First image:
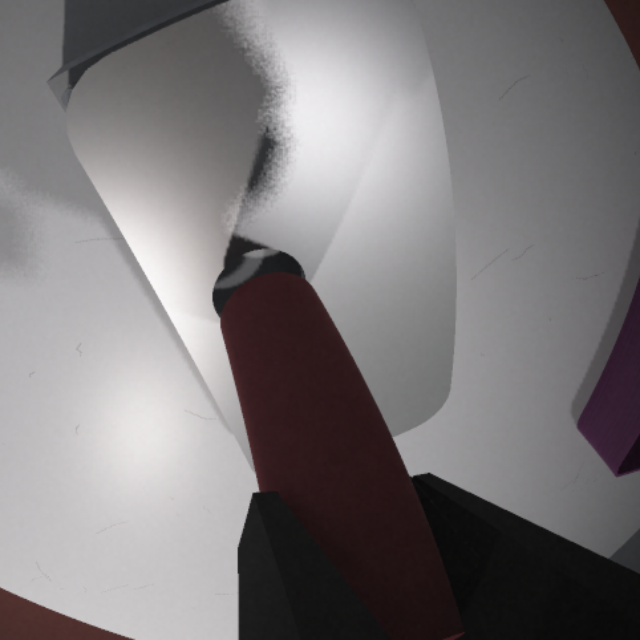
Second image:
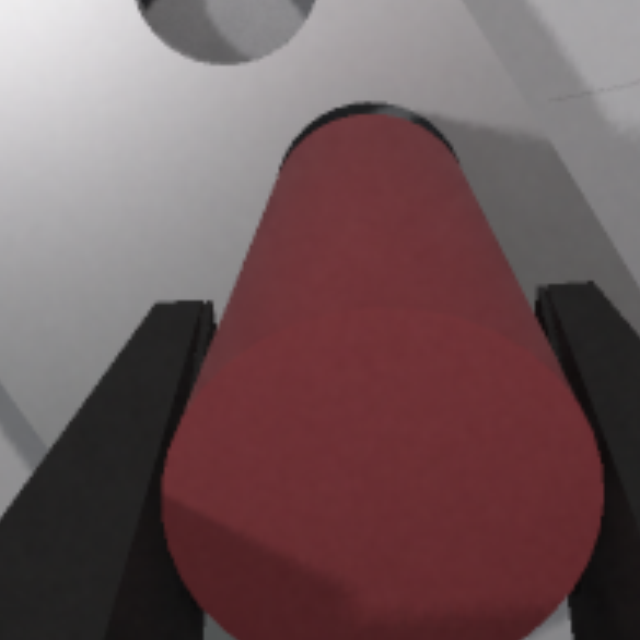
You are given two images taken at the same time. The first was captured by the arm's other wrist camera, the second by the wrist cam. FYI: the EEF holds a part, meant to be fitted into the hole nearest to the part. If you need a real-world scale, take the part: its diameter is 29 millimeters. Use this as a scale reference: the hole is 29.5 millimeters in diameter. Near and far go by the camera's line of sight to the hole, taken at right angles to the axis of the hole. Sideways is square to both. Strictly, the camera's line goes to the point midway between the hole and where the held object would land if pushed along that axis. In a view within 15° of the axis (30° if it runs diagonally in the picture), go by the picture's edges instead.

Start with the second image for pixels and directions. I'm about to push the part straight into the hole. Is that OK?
Yes. It's lined up and straight, so push it straight in.
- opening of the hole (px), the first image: (260, 292)
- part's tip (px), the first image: (270, 316)
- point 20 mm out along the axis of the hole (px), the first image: (278, 335)
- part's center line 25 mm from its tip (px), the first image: (296, 381)
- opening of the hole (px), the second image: (370, 195)
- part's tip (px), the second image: (371, 212)
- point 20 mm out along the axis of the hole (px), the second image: (371, 225)
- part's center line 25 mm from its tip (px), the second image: (373, 256)
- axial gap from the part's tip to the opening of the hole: 12 mm
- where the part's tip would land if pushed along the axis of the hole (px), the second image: (370, 195)
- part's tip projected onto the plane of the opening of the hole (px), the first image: (260, 292)
